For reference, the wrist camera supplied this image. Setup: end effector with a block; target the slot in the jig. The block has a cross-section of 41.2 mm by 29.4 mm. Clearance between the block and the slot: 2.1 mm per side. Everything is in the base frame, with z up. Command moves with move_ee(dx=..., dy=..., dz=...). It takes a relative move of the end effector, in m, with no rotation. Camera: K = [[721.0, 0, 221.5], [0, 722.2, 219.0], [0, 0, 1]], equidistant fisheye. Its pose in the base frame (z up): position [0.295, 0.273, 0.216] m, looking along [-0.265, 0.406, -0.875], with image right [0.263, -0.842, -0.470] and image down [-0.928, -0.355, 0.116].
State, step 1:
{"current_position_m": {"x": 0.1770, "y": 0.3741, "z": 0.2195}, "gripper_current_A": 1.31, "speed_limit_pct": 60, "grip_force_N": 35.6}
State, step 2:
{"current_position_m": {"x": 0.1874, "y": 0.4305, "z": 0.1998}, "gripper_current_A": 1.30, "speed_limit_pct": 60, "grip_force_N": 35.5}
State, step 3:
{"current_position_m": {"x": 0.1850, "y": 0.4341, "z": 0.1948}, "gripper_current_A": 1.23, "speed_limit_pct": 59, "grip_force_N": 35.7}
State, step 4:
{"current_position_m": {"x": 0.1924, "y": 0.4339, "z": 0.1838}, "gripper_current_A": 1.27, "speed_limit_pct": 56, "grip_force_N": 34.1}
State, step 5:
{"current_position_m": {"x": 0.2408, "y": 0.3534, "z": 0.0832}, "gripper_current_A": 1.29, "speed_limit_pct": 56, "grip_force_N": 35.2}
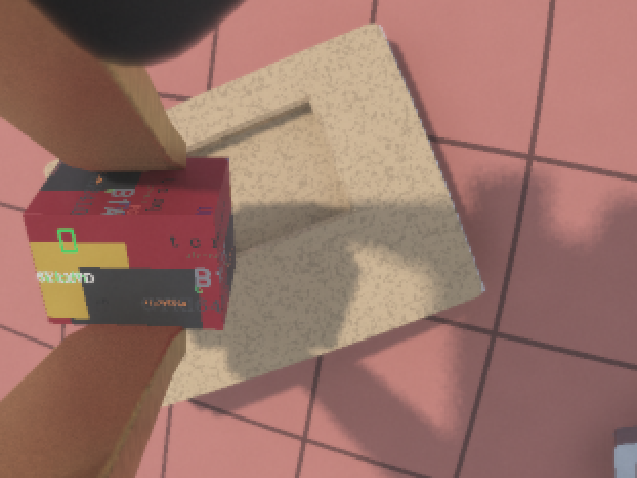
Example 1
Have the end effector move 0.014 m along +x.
move_ee(dx=0.0140, dy=0.0000, dz=0.0000)

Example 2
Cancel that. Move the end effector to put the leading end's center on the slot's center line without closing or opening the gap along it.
move_ee(dx=0.0135, dy=-0.0154, dz=-0.0058)
